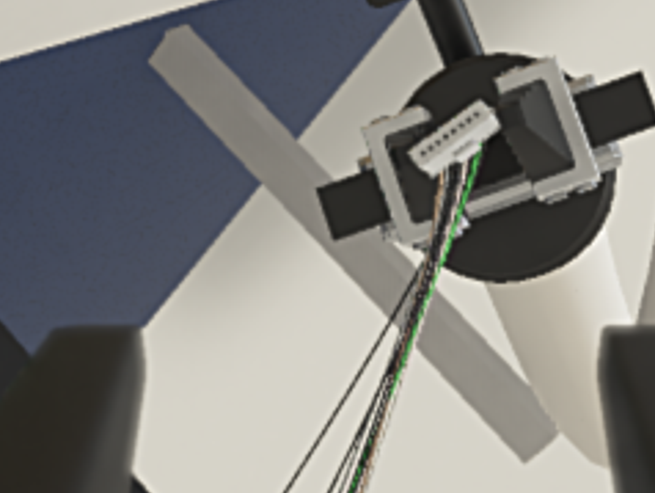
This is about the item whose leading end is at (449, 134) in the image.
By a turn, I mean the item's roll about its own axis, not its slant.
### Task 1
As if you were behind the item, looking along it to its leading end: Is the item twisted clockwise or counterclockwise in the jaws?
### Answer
Clockwise

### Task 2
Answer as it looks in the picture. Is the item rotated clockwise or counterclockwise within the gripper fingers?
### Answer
Counterclockwise

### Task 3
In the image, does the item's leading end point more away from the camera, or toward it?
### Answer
Toward
